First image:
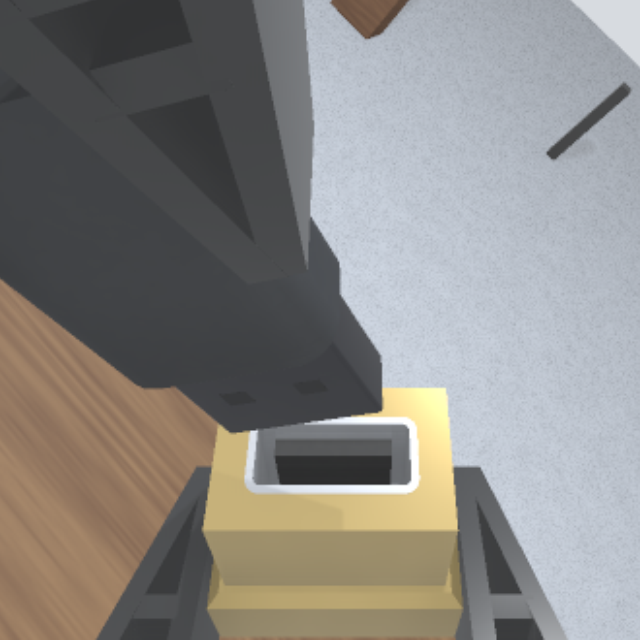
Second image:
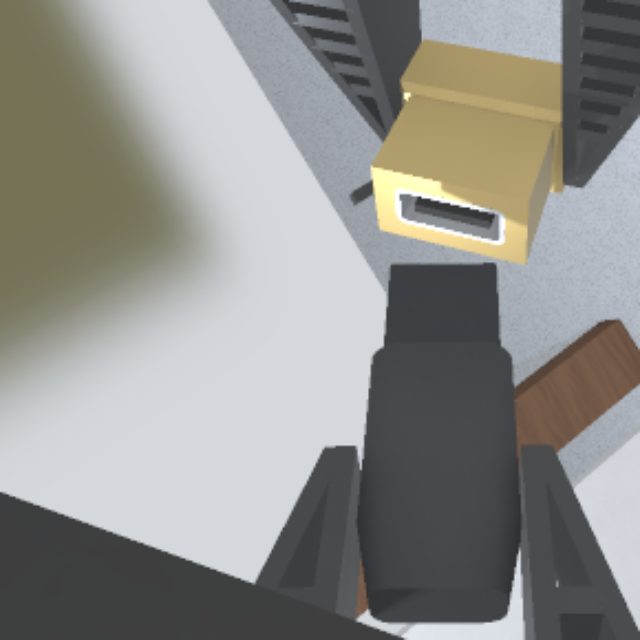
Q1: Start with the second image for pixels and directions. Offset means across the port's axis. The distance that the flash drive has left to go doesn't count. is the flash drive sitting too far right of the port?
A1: yes

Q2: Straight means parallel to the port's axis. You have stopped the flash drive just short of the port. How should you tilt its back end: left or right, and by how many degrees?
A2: Left, 16°

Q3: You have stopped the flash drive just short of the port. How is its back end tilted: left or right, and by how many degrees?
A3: Right, 16°

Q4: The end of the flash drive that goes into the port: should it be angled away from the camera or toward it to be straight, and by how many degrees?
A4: Toward the camera, 9°

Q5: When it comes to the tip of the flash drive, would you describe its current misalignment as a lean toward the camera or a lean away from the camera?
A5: Away

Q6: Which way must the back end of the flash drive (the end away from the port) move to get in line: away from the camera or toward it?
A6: Away from the camera
